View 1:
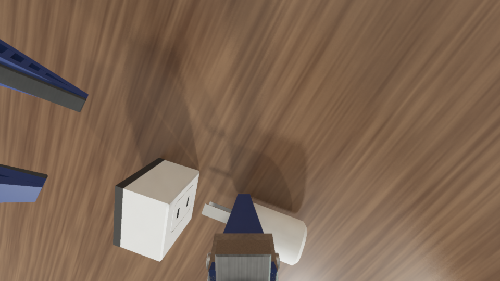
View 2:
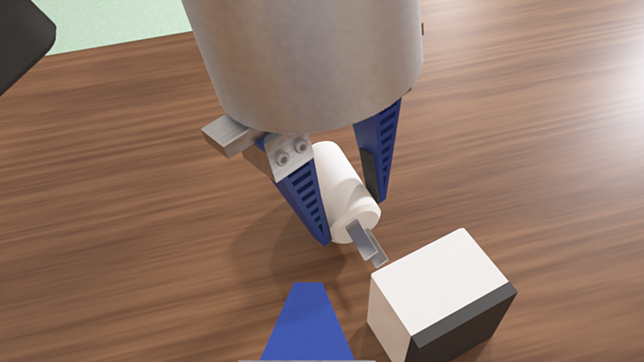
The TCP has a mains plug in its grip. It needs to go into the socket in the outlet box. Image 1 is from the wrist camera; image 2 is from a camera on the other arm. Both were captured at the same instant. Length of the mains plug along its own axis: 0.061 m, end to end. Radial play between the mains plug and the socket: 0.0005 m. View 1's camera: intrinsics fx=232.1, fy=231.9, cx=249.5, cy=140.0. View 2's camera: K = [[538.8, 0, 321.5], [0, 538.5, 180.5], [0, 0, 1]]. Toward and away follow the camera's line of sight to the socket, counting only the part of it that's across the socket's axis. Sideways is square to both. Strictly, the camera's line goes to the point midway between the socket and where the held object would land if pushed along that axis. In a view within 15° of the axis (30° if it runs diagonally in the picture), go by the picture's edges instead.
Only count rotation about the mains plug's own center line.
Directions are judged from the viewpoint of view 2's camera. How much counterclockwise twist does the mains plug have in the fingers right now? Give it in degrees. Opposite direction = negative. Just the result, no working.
27
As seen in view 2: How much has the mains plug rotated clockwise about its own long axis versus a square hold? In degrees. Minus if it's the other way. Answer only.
-27
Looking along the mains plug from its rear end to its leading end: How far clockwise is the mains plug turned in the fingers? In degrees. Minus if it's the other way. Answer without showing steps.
27
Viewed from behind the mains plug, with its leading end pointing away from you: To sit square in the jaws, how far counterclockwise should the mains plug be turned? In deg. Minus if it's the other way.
27
